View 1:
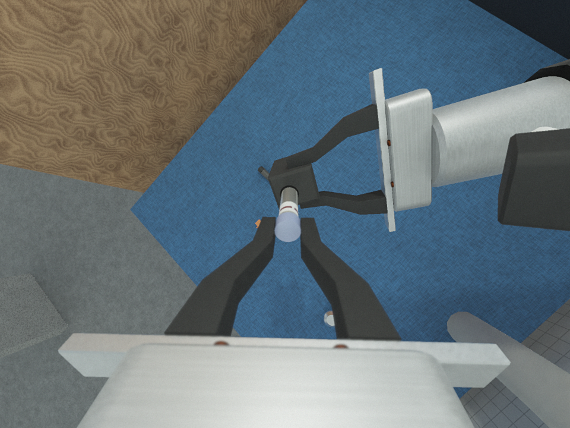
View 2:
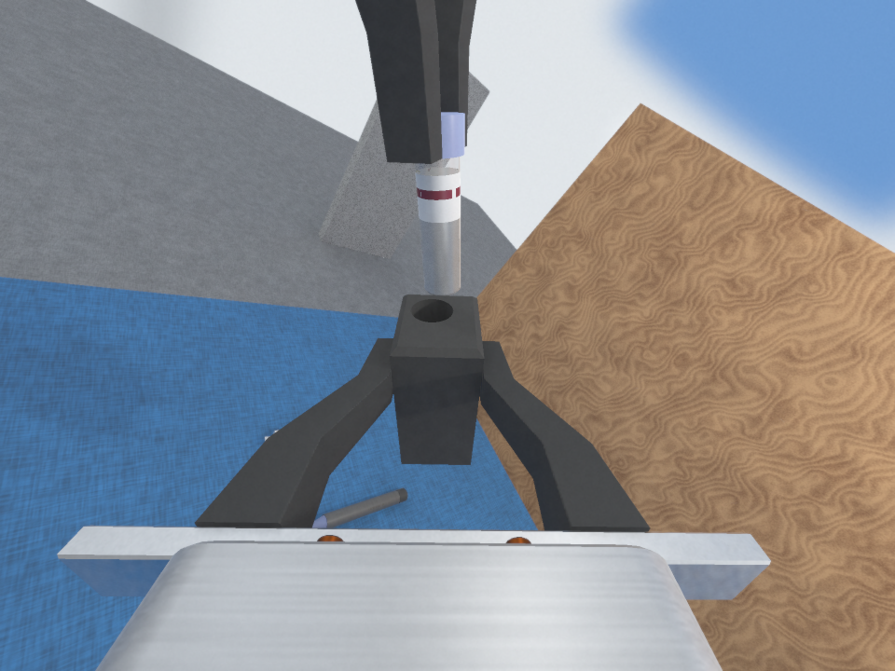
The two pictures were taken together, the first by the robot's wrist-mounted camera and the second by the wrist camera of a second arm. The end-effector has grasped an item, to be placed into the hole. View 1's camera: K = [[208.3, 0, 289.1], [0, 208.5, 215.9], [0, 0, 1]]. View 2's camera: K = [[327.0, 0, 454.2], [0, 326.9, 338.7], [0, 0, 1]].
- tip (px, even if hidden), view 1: [289, 194]
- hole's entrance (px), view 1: [289, 194]
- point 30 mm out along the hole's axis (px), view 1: [288, 209]
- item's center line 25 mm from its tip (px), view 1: [288, 209]
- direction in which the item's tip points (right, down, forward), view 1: [0.02, -0.51, 0.86]
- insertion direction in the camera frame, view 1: [0.02, -0.46, 0.89]
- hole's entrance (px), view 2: [432, 310]
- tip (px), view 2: [442, 288]
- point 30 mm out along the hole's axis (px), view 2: [431, 235]
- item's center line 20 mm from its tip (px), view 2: [440, 234]
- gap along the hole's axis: 10.8 mm
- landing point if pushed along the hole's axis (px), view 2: [442, 312]
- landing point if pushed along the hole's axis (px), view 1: [289, 189]

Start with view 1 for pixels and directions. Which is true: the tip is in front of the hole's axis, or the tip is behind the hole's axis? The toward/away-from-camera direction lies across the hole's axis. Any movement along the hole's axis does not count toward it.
in front

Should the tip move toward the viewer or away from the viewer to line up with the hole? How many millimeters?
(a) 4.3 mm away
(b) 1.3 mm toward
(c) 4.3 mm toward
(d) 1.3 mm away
a

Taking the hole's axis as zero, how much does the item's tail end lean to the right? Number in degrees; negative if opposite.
0

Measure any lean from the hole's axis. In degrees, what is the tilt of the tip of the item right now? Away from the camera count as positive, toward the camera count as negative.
-3°

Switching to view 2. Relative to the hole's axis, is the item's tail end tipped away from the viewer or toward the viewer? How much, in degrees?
away, 1°
